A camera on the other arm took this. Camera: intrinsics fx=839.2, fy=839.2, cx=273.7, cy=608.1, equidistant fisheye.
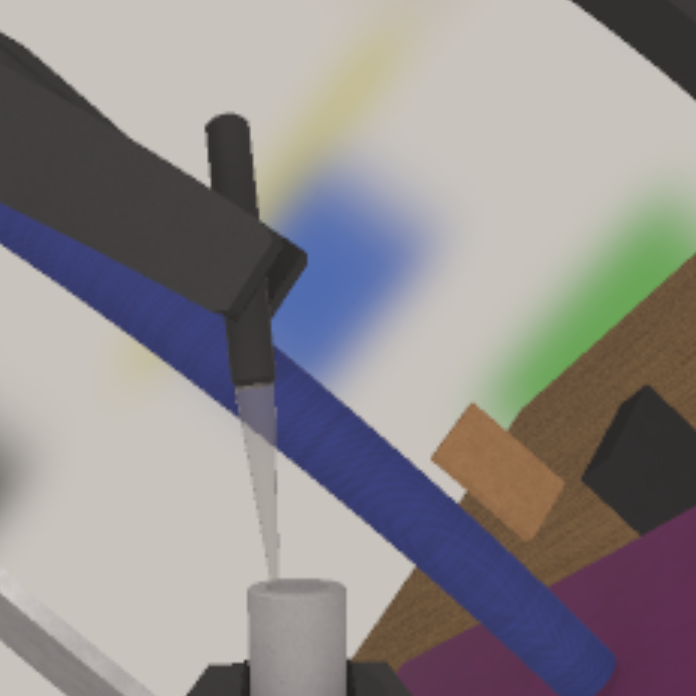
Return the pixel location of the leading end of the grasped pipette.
(275, 585)

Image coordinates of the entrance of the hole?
(296, 586)

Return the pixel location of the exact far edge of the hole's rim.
(296, 580)

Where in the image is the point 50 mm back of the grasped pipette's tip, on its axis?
(241, 264)

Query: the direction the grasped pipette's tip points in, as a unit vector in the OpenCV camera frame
[0.10, 0.98, 0.17]

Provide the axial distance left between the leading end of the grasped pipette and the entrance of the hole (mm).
2.7 mm

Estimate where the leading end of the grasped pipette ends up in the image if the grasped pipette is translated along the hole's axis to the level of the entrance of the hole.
(275, 603)

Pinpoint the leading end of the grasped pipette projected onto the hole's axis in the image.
(296, 570)

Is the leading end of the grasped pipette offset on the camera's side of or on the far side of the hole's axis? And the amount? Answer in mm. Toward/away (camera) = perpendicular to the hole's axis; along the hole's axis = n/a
Hard to tell from this view: somewhere between 21.0 mm to the camera's side and 9.0 mm to the camera's side. A closer look or another angle would help.

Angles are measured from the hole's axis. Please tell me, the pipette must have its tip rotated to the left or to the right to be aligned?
To the left.

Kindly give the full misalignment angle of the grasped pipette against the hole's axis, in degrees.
5.2°
